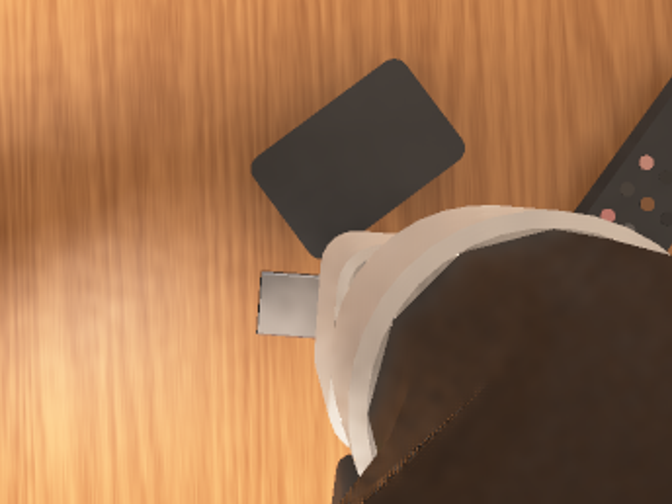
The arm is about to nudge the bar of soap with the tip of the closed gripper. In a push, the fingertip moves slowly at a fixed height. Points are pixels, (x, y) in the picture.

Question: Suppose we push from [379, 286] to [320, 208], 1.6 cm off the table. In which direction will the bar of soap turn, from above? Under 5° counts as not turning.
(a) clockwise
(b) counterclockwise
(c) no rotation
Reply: a
